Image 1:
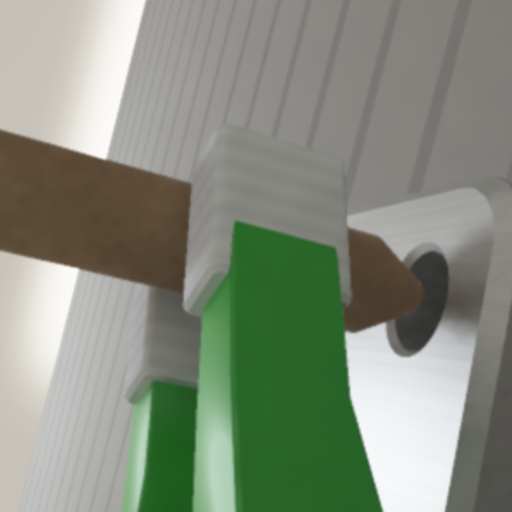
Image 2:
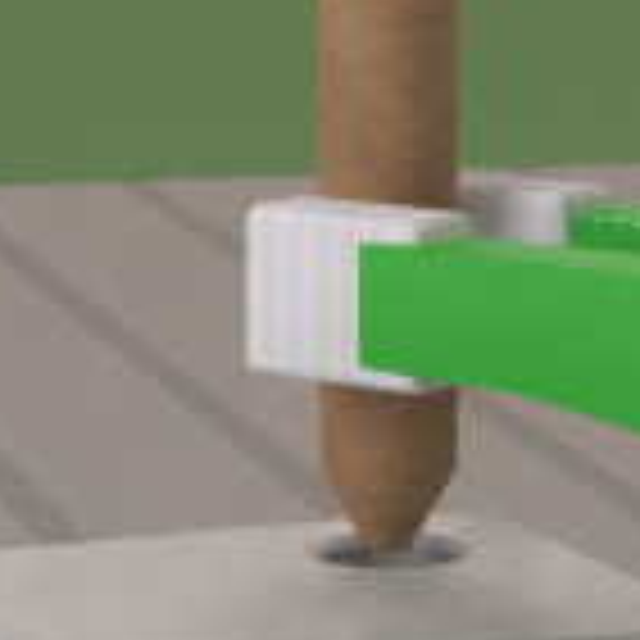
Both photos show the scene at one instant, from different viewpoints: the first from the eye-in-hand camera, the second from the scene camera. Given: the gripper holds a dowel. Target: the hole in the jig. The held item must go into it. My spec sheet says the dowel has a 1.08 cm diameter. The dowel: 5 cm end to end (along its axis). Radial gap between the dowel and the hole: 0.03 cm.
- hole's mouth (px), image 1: (415, 299)
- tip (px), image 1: (414, 297)
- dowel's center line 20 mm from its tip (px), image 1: (245, 253)
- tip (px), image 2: (387, 547)
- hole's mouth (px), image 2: (388, 549)
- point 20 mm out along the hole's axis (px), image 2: (389, 295)
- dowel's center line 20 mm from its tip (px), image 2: (388, 293)
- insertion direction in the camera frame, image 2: [0.00, 1.00, 0.08]
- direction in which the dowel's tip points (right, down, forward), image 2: [0.00, 1.00, 0.08]
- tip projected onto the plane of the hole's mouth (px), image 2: (387, 549)
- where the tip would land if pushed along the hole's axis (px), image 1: (415, 297)

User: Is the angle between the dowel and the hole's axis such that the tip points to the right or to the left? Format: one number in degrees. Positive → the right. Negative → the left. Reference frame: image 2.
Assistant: 0

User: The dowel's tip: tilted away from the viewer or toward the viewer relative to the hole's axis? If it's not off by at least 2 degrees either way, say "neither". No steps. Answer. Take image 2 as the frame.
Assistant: neither

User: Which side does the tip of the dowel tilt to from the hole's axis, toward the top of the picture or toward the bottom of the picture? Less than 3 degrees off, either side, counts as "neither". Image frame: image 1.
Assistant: neither
